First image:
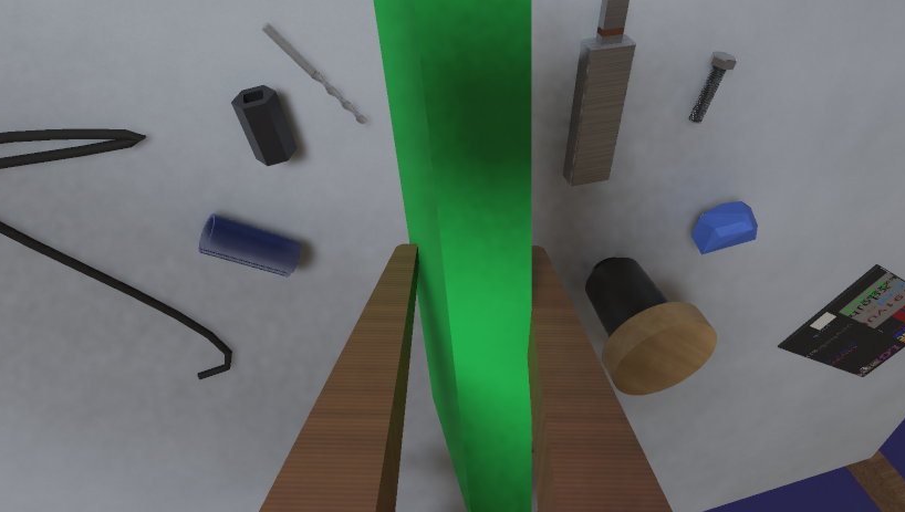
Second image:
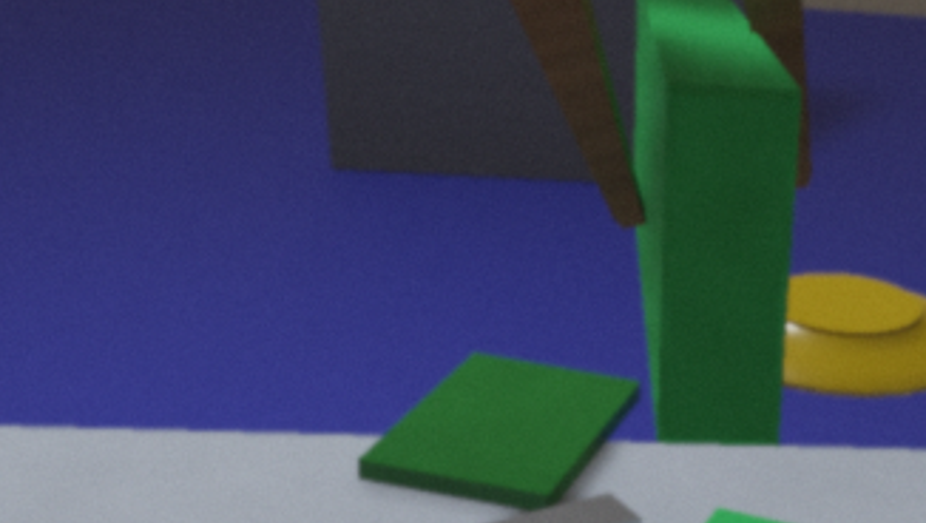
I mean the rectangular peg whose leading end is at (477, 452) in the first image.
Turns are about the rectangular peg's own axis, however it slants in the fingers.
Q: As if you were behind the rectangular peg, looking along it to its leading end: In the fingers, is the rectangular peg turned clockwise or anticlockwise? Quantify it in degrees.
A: anticlockwise, 17°
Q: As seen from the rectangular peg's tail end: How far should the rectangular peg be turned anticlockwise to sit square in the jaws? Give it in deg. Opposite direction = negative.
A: -17
